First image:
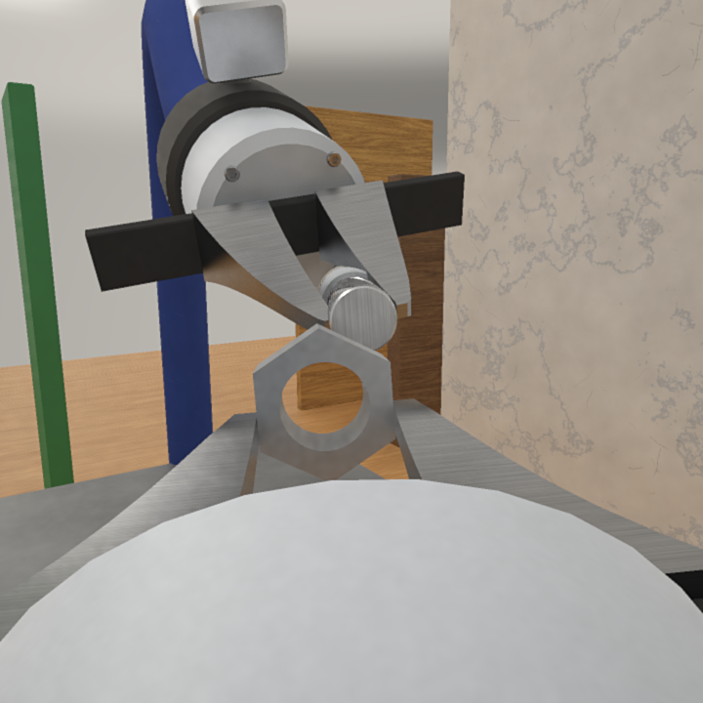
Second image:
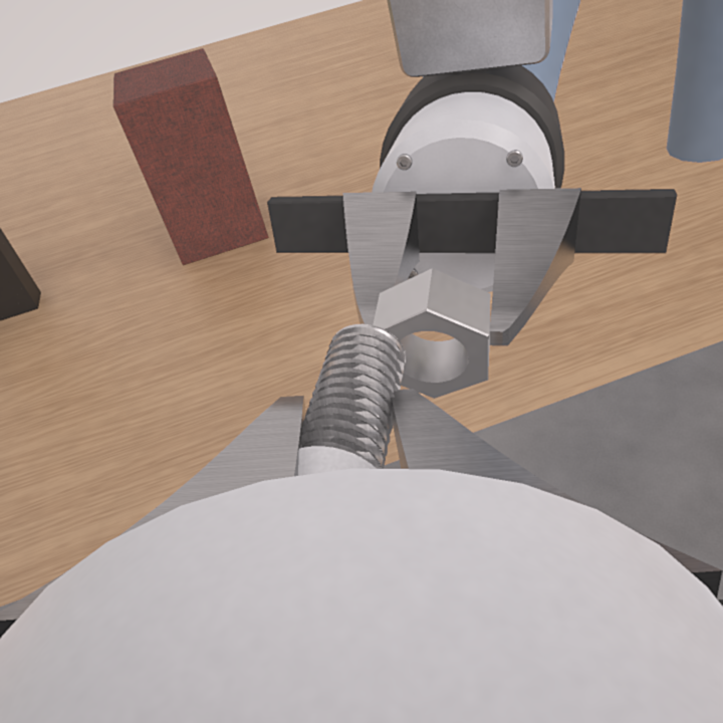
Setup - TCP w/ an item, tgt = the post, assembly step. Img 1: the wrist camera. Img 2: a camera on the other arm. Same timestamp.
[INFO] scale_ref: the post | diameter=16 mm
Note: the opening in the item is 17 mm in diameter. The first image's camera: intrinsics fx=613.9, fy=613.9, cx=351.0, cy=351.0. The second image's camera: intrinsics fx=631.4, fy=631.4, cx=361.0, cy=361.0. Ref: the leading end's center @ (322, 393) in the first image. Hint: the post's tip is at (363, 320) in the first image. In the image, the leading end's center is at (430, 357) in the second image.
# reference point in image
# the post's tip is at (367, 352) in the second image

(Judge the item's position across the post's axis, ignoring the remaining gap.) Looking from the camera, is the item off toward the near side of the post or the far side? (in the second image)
Far side

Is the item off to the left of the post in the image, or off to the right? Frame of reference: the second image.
It's off to the right.

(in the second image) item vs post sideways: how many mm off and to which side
13.4 mm, right

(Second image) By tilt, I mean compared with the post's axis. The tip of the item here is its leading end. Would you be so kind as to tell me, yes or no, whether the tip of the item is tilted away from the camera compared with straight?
Yes

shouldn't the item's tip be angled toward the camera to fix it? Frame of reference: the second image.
yes

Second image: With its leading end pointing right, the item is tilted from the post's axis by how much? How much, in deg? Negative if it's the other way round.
2

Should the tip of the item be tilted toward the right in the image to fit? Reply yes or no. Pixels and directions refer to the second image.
no

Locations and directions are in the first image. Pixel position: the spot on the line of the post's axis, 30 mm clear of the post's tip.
(377, 342)

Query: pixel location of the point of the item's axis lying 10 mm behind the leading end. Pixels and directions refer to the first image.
(324, 403)

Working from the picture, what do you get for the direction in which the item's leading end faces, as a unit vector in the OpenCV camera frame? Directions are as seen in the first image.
[-0.08, -0.11, 0.99]

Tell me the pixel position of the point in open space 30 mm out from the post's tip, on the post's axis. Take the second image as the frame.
(391, 266)

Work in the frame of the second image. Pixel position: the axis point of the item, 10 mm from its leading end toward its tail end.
(434, 327)

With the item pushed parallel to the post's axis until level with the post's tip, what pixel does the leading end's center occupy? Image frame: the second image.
(423, 399)

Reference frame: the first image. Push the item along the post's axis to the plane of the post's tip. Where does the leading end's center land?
(321, 379)

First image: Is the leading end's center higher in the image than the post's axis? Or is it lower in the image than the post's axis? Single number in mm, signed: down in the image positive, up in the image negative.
13.7

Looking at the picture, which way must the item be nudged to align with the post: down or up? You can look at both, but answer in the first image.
Up
